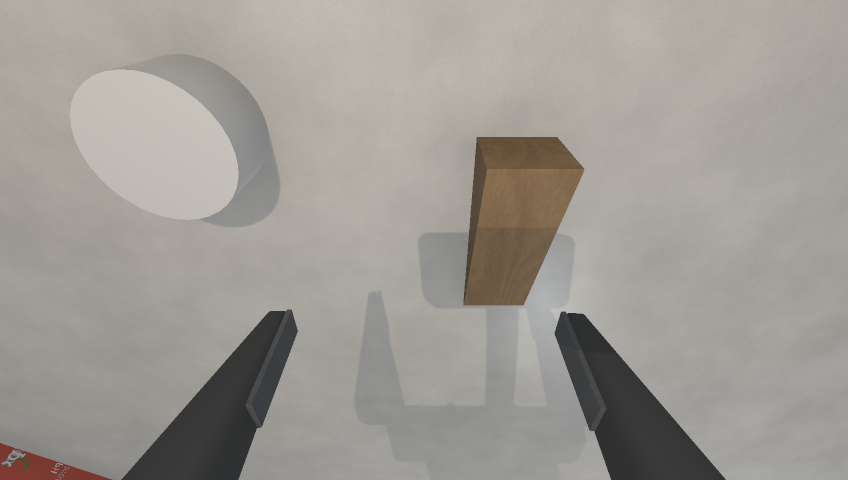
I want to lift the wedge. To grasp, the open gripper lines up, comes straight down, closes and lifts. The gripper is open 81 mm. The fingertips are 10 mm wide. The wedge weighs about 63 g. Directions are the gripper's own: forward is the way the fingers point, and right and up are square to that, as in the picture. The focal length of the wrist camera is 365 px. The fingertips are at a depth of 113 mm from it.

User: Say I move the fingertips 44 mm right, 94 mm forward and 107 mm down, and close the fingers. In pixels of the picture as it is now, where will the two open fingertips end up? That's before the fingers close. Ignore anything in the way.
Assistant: (431, 326) and (549, 327)

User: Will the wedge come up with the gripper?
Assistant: No

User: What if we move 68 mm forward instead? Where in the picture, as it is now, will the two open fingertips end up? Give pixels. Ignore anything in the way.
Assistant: (339, 209) and (514, 210)

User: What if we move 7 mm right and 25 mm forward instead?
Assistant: (335, 268) and (556, 269)
